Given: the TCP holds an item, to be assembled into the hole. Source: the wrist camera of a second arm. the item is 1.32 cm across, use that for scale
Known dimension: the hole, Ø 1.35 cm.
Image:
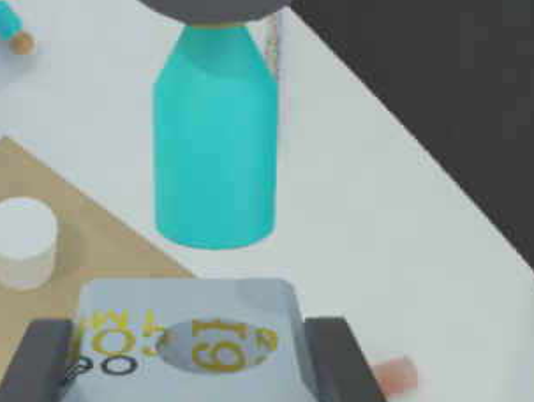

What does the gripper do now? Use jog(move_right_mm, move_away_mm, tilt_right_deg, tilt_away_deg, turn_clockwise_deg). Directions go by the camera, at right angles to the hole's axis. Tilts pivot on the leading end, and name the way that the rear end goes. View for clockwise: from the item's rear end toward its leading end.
jog(-0.1, 0.0, 0, 0, 0)
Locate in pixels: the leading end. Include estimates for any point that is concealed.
[214, 227]
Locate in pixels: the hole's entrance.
[213, 345]
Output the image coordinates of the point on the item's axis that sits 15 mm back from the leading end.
[215, 94]
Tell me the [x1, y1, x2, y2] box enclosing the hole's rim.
[155, 318, 271, 374]
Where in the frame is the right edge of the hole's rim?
[271, 345]
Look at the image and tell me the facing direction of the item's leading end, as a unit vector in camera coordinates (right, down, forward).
[0.01, 0.92, 0.39]
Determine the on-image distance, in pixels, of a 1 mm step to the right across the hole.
8.6
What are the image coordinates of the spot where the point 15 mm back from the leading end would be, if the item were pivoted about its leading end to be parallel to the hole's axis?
[215, 94]
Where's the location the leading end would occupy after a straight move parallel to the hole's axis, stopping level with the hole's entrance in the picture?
[214, 344]
